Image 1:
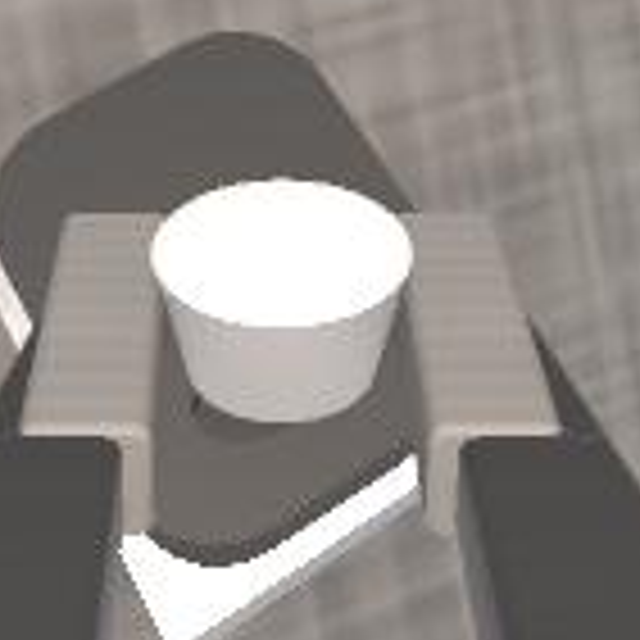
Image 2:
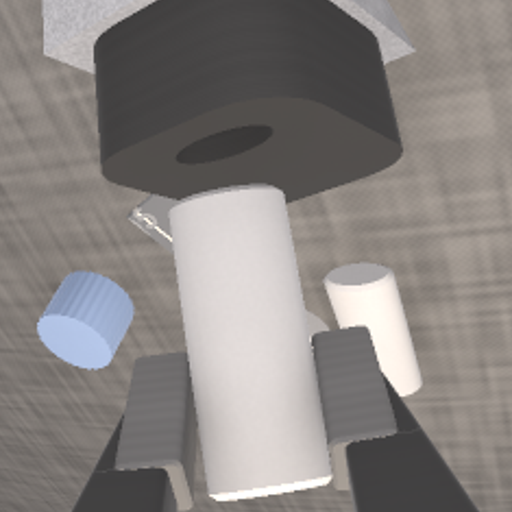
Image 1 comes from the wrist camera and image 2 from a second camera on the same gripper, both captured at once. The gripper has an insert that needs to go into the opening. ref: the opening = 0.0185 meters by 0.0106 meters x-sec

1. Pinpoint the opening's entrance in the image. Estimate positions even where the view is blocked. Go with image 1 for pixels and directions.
(272, 375)

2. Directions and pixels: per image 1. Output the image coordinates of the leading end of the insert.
(281, 369)

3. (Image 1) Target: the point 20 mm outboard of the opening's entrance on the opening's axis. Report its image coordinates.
(276, 326)

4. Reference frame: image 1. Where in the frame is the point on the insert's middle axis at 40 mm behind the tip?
(281, 267)

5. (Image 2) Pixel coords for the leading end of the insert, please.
(224, 196)

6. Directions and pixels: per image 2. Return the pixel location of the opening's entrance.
(223, 145)

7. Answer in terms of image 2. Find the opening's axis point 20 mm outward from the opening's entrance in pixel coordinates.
(239, 266)

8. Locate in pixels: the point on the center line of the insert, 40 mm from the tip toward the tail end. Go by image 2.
(266, 455)

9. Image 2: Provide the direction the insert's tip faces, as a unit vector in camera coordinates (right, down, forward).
[-0.15, -0.91, 0.38]

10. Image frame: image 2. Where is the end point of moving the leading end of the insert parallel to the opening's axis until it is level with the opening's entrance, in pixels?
(217, 143)

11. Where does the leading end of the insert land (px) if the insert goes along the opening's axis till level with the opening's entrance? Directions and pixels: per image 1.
(279, 388)

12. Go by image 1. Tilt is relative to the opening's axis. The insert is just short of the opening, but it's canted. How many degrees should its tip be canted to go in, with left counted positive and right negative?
+2°

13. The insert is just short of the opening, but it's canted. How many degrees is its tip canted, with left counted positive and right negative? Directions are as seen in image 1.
-2°

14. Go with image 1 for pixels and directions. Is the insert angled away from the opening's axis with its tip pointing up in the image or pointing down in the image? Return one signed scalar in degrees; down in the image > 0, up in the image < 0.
-2

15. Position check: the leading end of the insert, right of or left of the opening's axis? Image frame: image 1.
Right

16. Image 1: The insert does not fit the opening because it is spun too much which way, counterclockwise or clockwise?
clockwise

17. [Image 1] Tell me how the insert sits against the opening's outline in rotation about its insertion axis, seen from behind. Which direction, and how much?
Clockwise, 31 degrees

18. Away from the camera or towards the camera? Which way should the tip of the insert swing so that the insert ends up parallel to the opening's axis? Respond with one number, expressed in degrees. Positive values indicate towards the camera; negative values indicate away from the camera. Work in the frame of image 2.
2

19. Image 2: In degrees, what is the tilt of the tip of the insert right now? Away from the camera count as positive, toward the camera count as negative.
+2°
